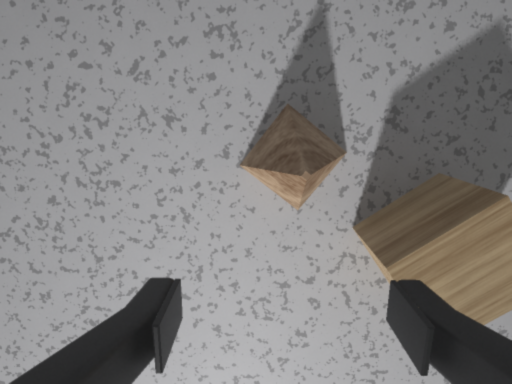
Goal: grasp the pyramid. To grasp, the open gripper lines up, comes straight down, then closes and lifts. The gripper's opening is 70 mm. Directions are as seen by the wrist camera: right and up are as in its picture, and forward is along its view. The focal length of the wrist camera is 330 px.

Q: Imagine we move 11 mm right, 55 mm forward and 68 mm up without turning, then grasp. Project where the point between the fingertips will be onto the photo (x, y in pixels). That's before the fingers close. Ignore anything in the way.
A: (297, 130)

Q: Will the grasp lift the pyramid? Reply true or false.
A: false
